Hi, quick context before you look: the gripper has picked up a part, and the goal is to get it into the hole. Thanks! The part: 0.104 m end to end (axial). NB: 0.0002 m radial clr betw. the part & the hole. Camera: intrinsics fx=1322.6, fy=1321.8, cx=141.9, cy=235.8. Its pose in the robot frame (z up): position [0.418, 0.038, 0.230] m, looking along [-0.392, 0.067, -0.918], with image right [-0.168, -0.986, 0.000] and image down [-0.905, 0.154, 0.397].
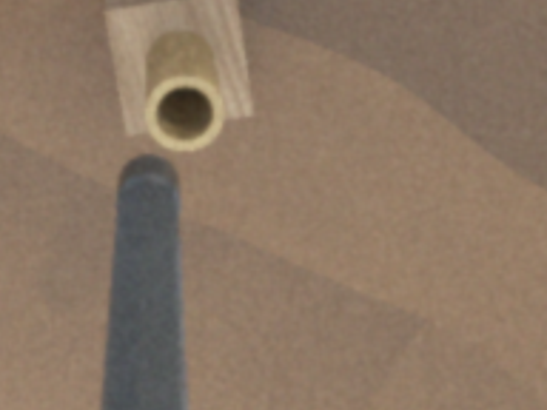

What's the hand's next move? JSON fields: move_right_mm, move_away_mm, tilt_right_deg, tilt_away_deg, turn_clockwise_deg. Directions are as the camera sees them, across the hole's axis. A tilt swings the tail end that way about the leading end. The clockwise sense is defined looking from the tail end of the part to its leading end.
{"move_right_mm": 5.6, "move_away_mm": -1.4, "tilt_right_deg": 0, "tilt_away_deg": 2, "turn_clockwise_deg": 0}

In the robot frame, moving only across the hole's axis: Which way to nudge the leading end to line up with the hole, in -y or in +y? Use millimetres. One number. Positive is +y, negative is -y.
-5.7

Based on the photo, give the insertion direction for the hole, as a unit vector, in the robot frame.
[0.00, 0.00, -1.00]

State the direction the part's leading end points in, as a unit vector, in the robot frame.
[-0.03, 0.00, -1.00]

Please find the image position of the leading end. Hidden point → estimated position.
x=148, y=181

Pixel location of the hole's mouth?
x=184, y=114

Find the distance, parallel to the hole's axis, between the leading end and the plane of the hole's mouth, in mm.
23.9 mm

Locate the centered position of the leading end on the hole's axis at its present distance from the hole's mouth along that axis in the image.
x=190, y=169

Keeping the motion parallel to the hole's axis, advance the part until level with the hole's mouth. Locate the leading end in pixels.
x=148, y=124
